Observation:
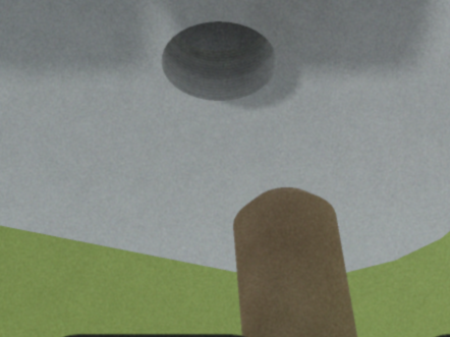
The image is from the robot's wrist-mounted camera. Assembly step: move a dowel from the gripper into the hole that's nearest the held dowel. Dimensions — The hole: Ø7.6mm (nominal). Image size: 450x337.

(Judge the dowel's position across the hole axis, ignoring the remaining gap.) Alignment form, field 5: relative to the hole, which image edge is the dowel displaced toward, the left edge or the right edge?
Right edge
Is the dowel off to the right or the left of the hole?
It's off to the right.
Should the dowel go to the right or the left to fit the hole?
It should go to the left.
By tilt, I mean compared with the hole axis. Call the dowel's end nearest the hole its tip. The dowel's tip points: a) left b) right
a
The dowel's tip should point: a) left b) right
b
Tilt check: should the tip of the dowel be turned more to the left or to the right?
right
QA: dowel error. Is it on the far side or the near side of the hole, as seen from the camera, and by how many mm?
Far side, 6.2 mm
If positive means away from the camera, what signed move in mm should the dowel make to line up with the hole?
-6.2 mm
